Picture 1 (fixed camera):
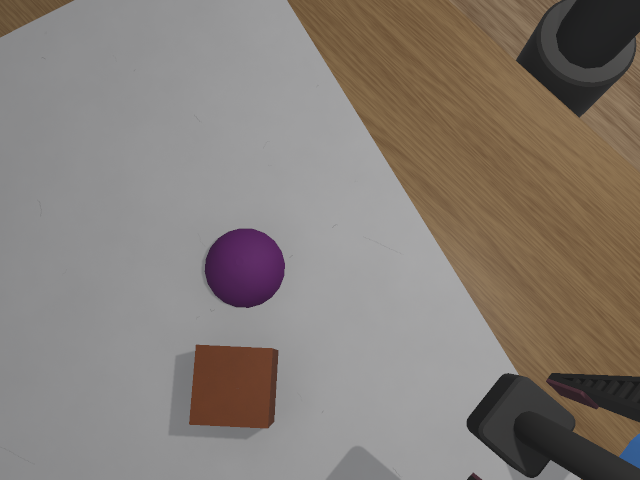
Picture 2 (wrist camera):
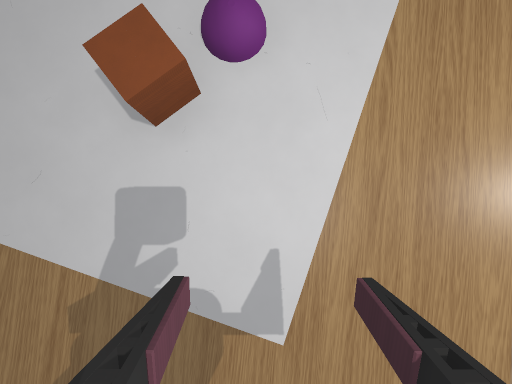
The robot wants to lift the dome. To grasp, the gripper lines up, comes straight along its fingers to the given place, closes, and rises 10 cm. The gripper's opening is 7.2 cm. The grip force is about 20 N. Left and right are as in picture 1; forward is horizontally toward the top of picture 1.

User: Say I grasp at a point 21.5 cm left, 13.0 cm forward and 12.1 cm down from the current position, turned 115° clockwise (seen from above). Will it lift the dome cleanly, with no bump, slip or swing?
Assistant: No
